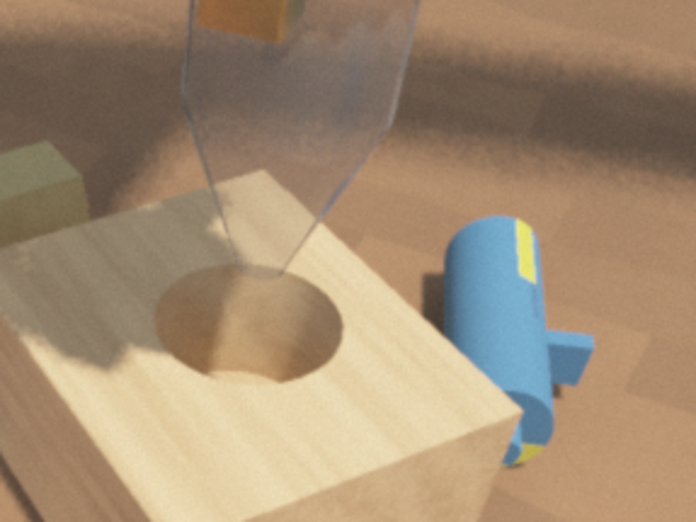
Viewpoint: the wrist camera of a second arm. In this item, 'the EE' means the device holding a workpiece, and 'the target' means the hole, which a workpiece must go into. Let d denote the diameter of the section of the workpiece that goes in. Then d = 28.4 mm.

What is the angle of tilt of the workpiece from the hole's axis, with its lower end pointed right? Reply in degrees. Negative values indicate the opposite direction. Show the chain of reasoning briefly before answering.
Lower end at (261, 266)
30 mm back along its center line: (292, 69)
If it were straight, that would be at (290, 71)
The difference has a component of 0.8 px right
At about 7.72 px/mm, that's 0.8 / 7.72 = 0.1 mm
Its tail end leans asin(0.1 / 30) = 0° that way
So: 0

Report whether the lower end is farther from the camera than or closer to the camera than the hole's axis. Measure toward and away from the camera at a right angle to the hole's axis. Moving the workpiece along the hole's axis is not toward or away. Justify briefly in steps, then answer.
Lower end at (261, 266), hole at (248, 321)
Gap along the axis ≈ 18.5 mm
Pushed straight in, it lands at (246, 361)
Its miss has a component of 40.0 px closer to the camera
Scale that way ≈ 3.89 px/mm
Offset = 40.0 / 3.89 = 10.3 mm
So: Closer
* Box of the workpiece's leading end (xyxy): [237, 252, 284, 280]
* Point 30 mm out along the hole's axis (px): (272, 158)
